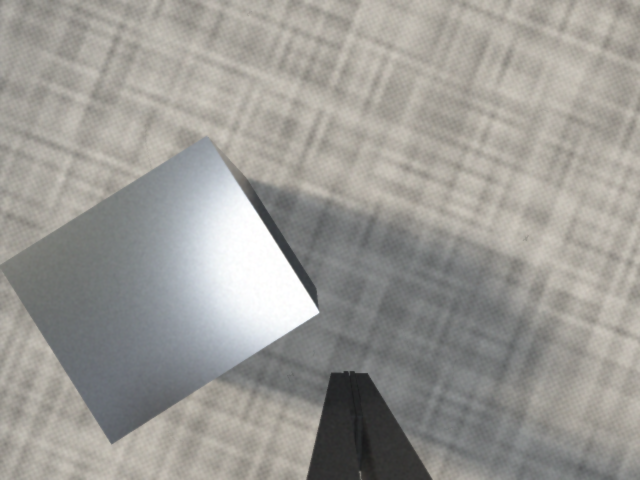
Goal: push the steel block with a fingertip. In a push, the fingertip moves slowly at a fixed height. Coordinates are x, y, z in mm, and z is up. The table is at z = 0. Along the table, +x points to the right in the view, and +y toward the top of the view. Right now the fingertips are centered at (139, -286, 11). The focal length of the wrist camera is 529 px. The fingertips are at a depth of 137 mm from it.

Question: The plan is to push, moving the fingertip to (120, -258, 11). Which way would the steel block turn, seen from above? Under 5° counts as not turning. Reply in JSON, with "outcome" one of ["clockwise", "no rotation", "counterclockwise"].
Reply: {"outcome": "counterclockwise"}

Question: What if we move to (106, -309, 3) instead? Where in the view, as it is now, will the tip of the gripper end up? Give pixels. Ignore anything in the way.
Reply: (225, 470)
